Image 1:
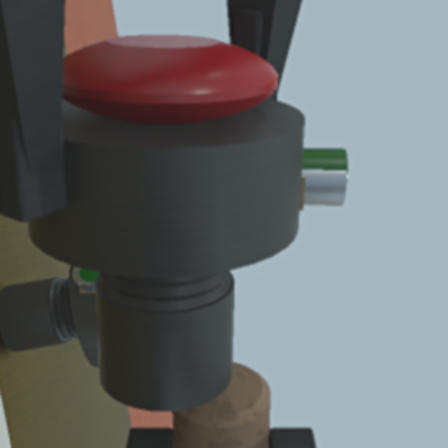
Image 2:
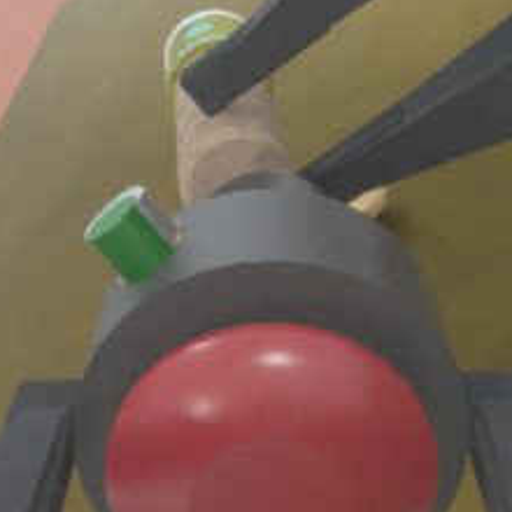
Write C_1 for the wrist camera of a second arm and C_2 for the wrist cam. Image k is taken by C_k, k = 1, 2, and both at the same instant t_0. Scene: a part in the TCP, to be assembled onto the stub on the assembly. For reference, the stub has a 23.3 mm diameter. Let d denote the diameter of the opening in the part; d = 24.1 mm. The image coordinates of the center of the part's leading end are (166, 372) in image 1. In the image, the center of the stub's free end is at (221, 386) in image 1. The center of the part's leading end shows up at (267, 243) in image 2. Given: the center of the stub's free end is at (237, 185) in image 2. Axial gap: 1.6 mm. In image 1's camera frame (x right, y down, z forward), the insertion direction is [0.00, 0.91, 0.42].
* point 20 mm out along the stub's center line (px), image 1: (221, 313)
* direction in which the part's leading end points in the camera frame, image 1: [-0.02, 0.94, 0.33]
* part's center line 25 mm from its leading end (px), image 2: (268, 308)
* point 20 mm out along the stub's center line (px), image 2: (245, 226)
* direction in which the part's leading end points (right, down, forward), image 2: [0.00, -0.29, 0.96]
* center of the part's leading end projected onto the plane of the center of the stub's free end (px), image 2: (267, 239)
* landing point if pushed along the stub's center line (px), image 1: (166, 378)
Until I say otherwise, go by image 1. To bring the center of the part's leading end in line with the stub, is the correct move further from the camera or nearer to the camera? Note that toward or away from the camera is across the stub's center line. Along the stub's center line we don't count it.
nearer
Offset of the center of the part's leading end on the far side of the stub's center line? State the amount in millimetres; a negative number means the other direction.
3.5
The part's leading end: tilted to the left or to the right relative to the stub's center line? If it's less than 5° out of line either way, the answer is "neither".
neither
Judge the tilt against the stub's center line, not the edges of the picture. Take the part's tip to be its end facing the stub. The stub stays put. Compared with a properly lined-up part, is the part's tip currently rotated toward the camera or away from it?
The tip is rotated 5.4° toward the camera.
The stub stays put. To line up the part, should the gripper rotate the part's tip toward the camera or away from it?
Rotate the tip 5.4° away from the camera.
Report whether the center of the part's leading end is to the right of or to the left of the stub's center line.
left
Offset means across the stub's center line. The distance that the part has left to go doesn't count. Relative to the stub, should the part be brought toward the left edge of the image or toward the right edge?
It should be brought toward the right edge.
